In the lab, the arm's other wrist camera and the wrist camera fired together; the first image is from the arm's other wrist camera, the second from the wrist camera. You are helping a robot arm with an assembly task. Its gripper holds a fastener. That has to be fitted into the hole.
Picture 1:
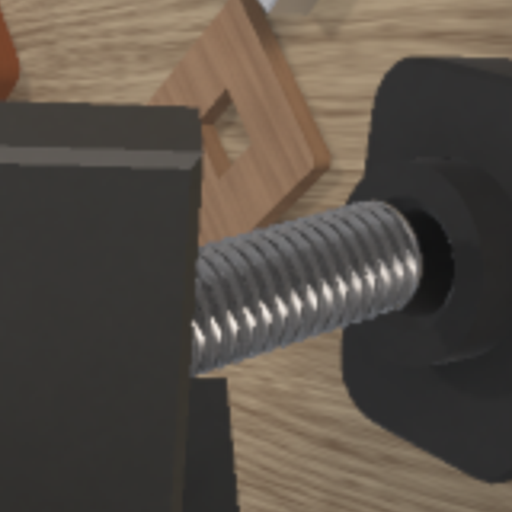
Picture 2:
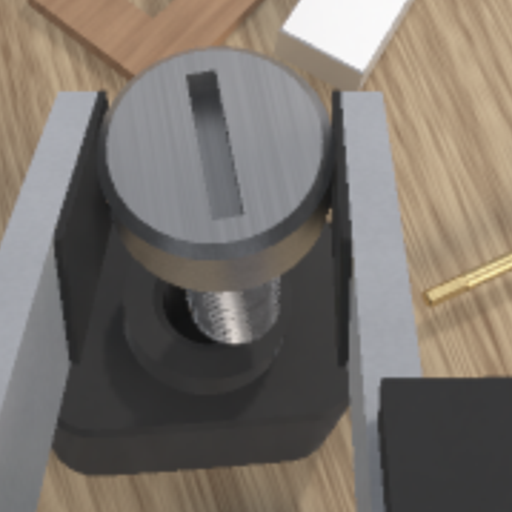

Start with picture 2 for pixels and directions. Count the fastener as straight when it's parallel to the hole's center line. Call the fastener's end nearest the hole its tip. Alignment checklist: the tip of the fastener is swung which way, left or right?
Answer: right
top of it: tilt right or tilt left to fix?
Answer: right
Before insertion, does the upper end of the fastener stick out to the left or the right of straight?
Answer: left
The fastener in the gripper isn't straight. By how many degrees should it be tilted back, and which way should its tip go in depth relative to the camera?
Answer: 3°, tip toward the camera
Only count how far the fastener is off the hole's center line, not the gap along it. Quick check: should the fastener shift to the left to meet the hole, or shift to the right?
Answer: It should shift to the left.
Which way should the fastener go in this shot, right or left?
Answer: It should go left.
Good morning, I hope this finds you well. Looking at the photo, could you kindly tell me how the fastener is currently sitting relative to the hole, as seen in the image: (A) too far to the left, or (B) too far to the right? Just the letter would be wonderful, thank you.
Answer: B
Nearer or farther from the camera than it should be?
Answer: nearer
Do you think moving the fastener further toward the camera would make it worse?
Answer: Yes
